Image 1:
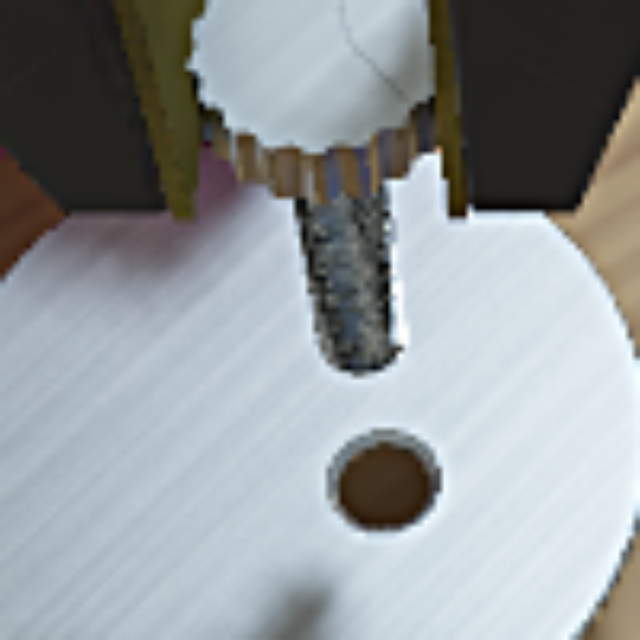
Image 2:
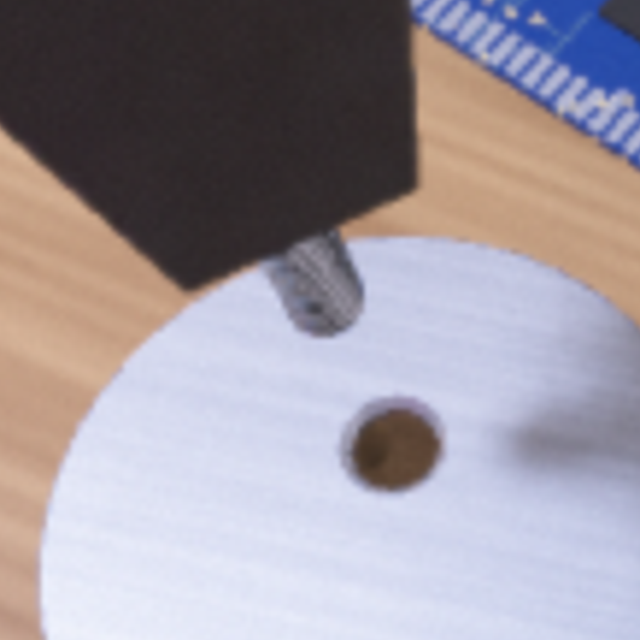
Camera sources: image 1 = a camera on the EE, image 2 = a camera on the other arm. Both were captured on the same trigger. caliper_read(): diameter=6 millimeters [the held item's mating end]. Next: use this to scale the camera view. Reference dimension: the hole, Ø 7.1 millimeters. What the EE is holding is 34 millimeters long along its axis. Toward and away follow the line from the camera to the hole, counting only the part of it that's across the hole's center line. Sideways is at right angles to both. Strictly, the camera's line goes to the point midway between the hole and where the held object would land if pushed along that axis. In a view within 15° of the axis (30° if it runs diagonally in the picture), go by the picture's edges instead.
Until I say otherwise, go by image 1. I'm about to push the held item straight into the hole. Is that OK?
Yes. It's lined up and straight, so slide it straight in.
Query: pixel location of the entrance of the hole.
(383,481)
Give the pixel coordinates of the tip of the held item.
(361,339)
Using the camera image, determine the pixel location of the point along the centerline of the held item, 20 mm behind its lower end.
(338,181)
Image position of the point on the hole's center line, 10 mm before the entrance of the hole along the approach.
(374,421)
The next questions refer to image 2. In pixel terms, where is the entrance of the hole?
(393,445)
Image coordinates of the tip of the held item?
(325,302)
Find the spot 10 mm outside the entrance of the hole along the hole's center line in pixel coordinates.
(364,387)
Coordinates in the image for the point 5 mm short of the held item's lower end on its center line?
(307,267)
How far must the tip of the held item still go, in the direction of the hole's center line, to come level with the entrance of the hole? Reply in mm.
23 mm
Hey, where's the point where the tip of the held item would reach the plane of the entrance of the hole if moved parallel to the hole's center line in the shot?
(394,443)
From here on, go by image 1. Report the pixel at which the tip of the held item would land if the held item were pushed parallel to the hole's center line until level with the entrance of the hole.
(384,483)
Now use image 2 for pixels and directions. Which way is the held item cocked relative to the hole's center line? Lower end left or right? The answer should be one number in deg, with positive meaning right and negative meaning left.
0
